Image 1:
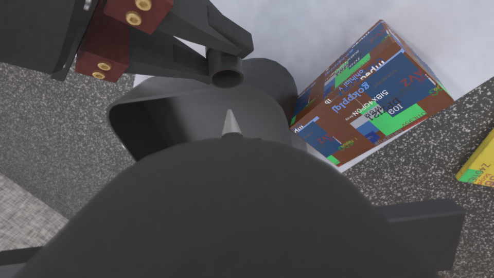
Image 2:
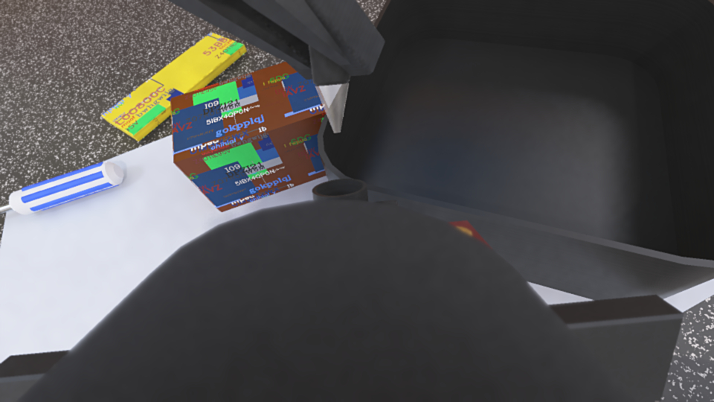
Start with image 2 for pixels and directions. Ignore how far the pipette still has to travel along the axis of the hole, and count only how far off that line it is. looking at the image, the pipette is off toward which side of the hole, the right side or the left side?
the right side
